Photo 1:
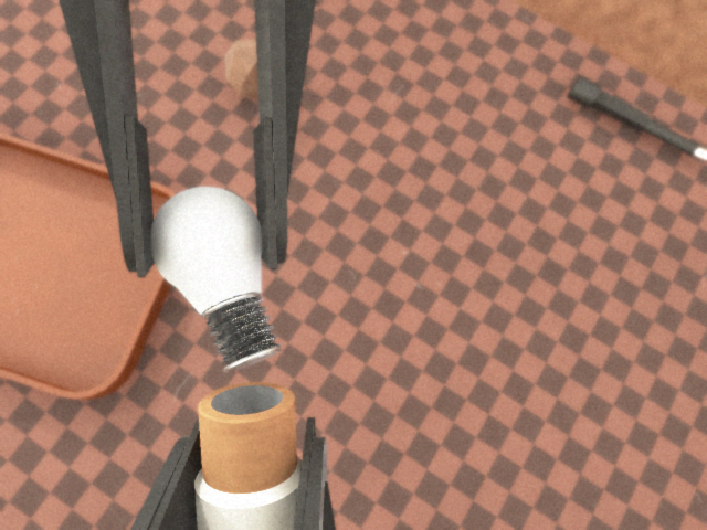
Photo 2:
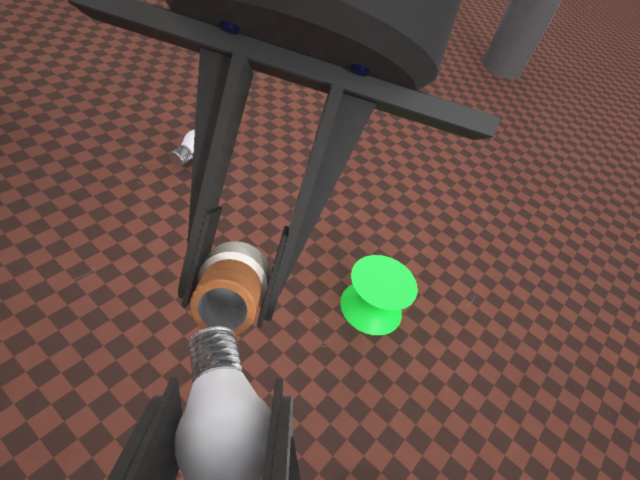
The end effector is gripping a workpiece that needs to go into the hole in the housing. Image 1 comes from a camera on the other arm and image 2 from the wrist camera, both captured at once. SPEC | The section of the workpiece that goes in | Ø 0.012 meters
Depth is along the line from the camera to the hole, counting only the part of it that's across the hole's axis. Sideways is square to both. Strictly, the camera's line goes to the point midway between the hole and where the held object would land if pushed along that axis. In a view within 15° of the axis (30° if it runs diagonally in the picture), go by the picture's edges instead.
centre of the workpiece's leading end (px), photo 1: [254, 361]
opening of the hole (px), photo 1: [247, 399]
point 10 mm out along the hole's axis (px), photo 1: [244, 345]
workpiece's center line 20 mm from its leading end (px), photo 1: [217, 266]
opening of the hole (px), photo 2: [222, 309]
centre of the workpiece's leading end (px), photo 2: [212, 339]
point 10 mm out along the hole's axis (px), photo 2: [214, 331]
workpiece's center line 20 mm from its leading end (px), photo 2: [223, 414]
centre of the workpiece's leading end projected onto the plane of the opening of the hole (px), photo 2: [216, 328]
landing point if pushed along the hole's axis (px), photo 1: [255, 386]

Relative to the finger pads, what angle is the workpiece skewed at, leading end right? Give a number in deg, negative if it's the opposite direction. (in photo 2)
-16

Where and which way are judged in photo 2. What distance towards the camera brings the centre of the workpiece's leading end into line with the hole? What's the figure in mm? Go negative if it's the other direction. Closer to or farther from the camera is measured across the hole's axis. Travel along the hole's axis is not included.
+5.9

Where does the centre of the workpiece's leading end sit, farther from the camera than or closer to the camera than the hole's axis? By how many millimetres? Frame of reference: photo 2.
5.9 mm farther

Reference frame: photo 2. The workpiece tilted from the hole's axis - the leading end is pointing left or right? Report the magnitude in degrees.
24° left

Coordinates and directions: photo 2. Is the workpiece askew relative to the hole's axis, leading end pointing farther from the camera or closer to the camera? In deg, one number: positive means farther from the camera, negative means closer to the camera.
-18

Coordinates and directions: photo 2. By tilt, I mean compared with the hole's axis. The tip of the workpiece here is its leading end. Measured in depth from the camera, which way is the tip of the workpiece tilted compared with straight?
Toward the camera

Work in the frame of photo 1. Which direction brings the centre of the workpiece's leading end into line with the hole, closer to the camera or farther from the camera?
closer

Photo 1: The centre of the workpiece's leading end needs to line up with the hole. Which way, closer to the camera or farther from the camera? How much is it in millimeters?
5.7 mm closer

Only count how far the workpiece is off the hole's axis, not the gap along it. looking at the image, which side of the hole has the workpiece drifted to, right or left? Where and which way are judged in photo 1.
right

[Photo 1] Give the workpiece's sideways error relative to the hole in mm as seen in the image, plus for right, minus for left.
+1.6 mm
